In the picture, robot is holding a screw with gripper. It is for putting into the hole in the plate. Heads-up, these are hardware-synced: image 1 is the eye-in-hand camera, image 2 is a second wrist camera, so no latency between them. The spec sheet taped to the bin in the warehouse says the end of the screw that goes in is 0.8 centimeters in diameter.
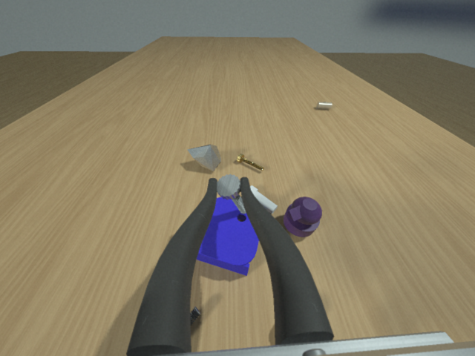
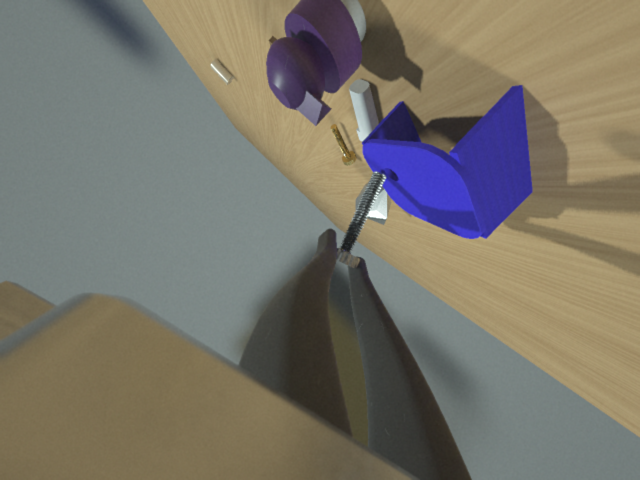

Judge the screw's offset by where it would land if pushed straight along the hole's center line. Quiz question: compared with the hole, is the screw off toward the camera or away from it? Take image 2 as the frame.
Away from it
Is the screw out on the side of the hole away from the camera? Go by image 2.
Yes
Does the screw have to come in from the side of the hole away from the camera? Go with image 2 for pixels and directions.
Yes
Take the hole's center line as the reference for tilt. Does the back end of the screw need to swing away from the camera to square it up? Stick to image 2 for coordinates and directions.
Yes
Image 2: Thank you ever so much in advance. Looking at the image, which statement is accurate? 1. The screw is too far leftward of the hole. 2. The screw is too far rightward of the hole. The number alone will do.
1
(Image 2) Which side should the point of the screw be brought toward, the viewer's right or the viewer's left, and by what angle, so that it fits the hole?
The viewer's right, 18°
